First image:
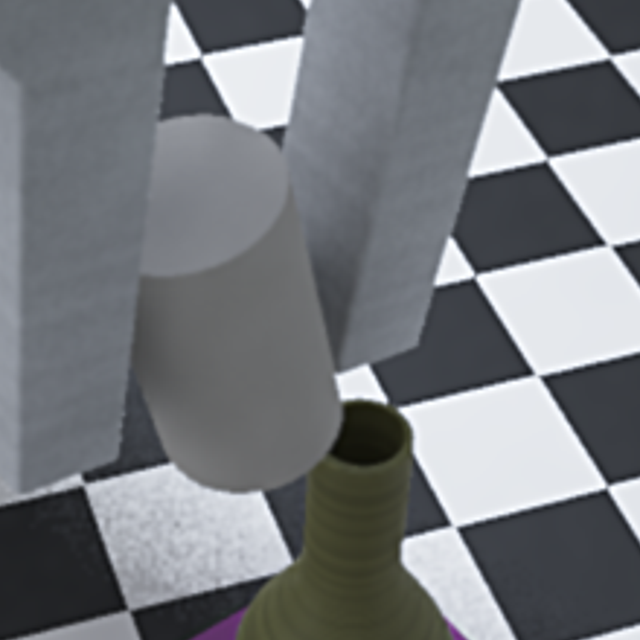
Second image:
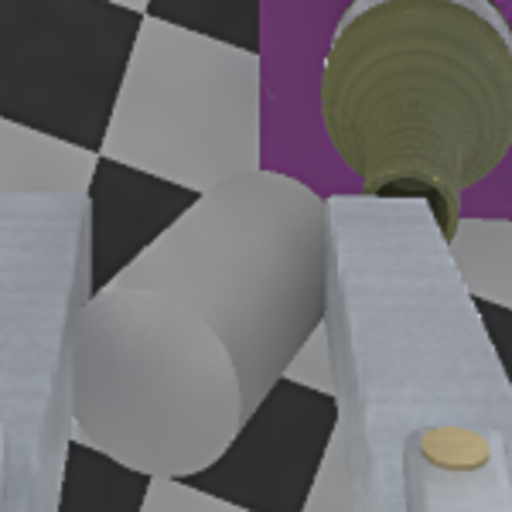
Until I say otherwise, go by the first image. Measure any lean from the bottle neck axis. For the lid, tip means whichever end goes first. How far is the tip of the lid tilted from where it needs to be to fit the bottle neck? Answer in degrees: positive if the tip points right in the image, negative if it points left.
+10°
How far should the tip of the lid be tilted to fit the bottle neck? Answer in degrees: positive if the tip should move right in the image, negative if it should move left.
-10°
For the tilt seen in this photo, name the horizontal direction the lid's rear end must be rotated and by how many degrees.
Right, 10°
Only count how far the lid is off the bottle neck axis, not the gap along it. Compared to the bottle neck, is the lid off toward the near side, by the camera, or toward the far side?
Toward the near side, 9 mm.
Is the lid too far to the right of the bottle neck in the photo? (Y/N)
N
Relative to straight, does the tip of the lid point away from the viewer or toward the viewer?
away
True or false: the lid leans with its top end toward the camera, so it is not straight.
True
